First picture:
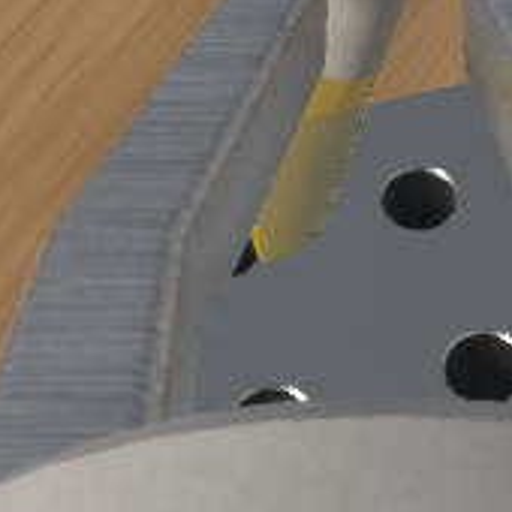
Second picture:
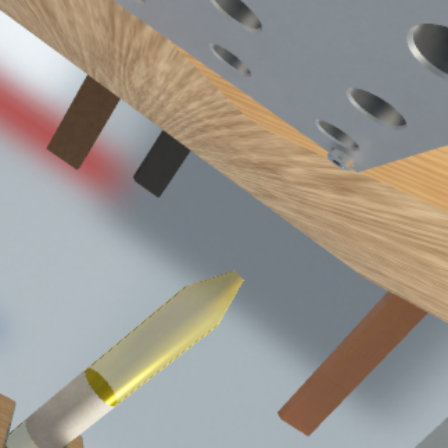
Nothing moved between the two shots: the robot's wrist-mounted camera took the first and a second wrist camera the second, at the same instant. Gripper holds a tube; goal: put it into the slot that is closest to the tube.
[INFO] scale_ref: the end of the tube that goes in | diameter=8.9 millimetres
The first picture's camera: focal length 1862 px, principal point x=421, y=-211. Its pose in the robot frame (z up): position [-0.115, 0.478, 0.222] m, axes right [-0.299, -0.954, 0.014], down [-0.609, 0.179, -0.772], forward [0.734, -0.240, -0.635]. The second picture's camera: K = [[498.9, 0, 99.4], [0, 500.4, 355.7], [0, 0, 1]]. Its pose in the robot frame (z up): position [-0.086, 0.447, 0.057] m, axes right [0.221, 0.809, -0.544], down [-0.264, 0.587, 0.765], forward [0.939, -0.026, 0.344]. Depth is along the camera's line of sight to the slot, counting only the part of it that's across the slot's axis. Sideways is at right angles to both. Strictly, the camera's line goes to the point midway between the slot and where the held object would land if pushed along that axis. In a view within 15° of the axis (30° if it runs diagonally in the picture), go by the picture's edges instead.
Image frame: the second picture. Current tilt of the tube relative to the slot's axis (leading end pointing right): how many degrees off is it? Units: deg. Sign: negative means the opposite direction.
+14
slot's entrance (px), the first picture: x=271, y=423
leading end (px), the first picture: x=268, y=255
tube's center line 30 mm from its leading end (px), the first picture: x=334, y=56
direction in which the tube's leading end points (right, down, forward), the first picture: [-0.26, 0.77, 0.59]
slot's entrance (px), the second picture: x=375, y=109
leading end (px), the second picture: x=239, y=275
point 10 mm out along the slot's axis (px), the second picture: x=328, y=170
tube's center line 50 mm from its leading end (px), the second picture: x=33, y=441
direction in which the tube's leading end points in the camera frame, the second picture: [0.73, -0.61, -0.30]
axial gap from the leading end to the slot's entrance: 30.2 mm
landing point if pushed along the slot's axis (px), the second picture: x=370, y=106
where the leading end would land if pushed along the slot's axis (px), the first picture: x=278, y=419
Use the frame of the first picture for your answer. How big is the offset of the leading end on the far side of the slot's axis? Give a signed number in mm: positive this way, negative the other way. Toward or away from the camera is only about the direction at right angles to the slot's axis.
+0.4
